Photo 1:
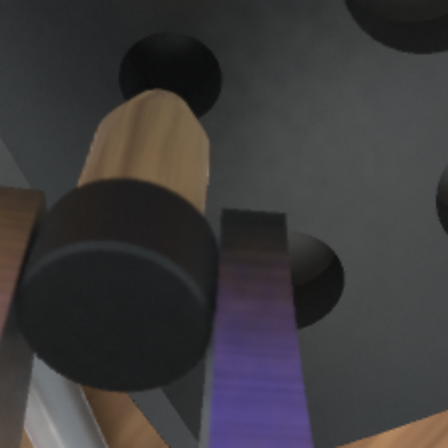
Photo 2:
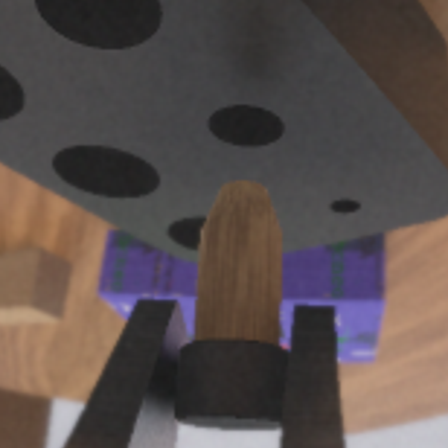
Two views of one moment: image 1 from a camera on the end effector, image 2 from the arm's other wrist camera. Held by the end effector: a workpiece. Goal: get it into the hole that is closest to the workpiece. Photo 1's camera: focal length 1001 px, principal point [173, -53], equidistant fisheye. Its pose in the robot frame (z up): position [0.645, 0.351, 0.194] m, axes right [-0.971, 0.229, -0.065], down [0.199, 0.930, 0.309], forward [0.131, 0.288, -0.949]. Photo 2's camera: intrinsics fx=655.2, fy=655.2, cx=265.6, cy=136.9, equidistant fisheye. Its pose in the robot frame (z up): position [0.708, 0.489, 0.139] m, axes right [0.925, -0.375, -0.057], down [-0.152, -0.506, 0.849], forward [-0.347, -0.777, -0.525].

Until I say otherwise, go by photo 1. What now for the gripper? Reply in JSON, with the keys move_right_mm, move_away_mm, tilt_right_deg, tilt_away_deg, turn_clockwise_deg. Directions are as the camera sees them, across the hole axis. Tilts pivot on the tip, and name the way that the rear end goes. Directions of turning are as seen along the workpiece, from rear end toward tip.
{"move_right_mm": 0.6, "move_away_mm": 0.6, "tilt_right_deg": 2, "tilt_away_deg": 0, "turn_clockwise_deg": 0}
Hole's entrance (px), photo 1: [170, 79]
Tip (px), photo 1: [159, 119]
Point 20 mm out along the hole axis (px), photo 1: [157, 158]
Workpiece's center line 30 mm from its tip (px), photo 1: [123, 272]
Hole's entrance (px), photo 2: [245, 127]
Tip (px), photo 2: [244, 191]
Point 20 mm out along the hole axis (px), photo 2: [236, 234]
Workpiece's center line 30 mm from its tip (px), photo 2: [235, 374]
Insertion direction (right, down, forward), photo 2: [0.06, -0.85, 0.52]
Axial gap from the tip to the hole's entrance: 12 mm
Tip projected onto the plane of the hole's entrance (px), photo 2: [249, 128]
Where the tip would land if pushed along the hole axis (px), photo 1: [166, 74]

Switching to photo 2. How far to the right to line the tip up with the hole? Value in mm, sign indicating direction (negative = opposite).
-1
